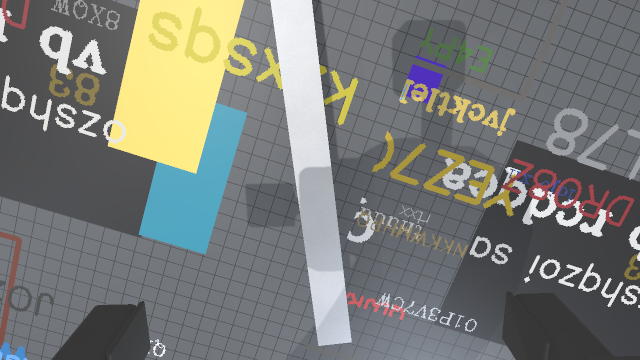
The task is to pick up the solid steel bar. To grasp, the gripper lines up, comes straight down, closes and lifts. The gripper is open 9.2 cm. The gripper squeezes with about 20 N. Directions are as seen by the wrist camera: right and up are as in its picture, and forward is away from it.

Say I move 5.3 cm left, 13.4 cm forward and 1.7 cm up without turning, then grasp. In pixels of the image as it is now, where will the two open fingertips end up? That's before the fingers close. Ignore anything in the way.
(136, 218) and (309, 214)

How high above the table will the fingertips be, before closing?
0.2 cm

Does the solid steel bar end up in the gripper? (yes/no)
no

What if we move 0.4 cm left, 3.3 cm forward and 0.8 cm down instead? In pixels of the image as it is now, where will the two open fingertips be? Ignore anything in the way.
(171, 319) and (453, 311)

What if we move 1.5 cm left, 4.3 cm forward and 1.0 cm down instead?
(148, 316) and (412, 308)

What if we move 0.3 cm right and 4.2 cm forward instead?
(201, 287) and (467, 280)

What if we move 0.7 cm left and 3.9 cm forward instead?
(169, 290) and (440, 282)

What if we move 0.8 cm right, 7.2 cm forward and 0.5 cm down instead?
(231, 283) and (457, 277)

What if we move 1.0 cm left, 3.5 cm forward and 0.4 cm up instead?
(156, 282) and (435, 274)
